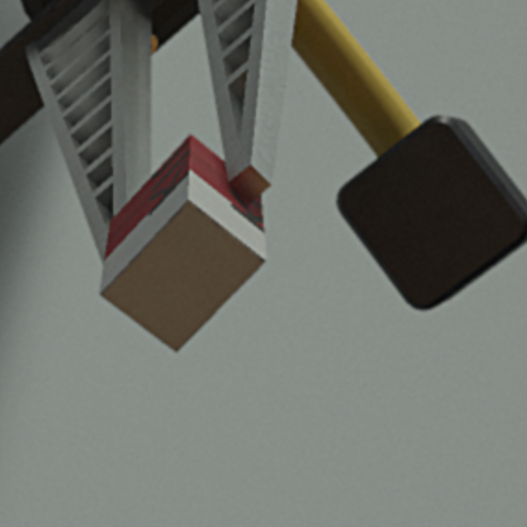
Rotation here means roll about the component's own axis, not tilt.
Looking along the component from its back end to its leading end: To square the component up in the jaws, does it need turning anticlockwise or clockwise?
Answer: anticlockwise
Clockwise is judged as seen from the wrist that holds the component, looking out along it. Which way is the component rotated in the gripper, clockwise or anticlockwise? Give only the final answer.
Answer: clockwise
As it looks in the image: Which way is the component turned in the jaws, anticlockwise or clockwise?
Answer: anticlockwise
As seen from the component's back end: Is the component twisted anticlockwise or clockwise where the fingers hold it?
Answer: clockwise
